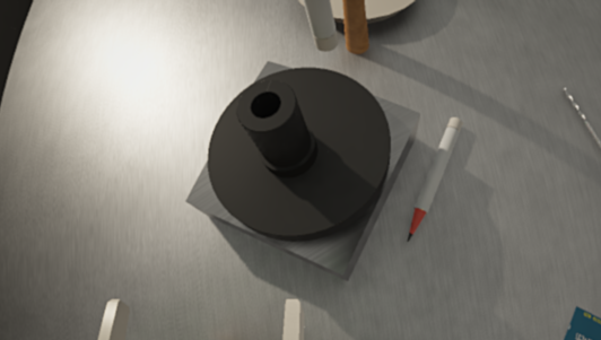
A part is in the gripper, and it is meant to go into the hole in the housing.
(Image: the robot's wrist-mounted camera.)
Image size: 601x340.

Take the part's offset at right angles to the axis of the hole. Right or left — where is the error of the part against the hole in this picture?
Right

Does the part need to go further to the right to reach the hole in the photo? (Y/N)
N

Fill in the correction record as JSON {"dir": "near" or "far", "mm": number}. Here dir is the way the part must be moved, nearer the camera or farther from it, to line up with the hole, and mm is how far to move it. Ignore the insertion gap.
{"dir": "near", "mm": 3.9}

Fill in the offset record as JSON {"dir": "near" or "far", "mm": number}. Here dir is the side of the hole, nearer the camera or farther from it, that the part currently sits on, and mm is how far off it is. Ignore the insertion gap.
{"dir": "far", "mm": 3.9}
